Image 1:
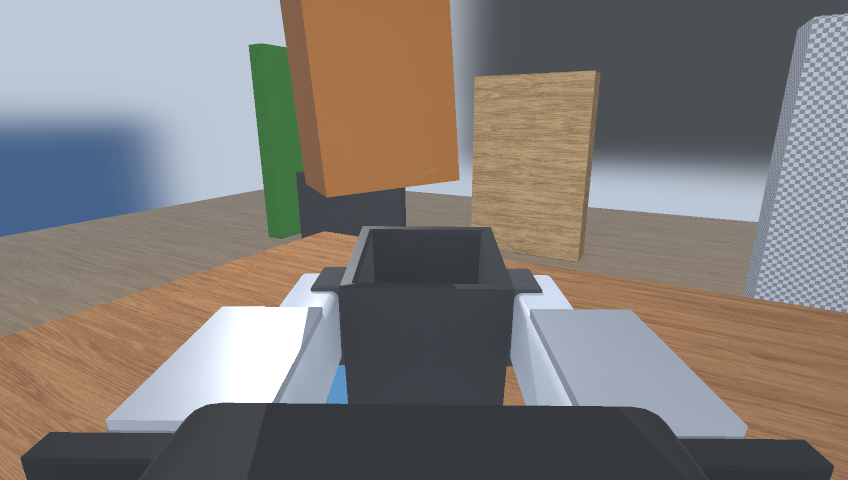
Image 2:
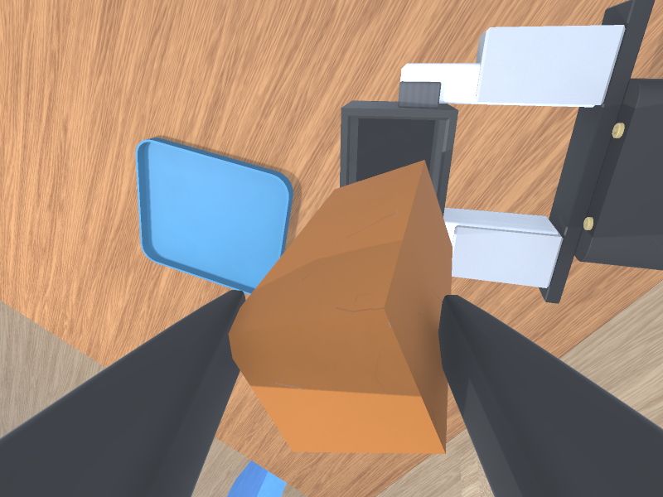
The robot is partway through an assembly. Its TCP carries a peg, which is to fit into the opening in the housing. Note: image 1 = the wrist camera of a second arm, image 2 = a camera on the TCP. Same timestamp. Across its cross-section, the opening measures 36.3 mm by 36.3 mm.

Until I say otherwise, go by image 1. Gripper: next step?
Tilt the peg's tail end 4.2 degrees right and 8.2 degrees towards the camera, pivoting on its tip. Twist it 23.2 degrees clockwise, as seen from its tail end. Move the peg 13.8 mm right. Then slide it straight in.
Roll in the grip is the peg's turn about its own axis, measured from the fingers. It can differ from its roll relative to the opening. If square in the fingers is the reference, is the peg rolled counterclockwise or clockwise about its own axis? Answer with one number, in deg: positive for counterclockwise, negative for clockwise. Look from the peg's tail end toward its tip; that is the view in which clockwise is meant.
24.5
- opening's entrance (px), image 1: (426, 252)
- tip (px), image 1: (376, 182)
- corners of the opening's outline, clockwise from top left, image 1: (372, 230), (481, 230), (496, 282), (356, 281)
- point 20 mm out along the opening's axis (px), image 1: (427, 187)
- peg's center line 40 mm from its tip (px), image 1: (360, 24)
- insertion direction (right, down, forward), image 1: [0.00, 0.92, 0.38]
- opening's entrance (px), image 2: (394, 166)
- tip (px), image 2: (393, 217)
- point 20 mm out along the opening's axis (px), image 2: (394, 179)
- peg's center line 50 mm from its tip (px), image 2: (364, 298)
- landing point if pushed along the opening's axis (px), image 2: (393, 200)
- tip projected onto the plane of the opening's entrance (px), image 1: (379, 253)
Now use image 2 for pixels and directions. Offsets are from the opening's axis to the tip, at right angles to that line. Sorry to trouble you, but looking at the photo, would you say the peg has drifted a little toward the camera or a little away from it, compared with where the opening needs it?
away
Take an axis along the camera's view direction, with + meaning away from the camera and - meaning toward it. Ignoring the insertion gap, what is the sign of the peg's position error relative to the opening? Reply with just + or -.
+
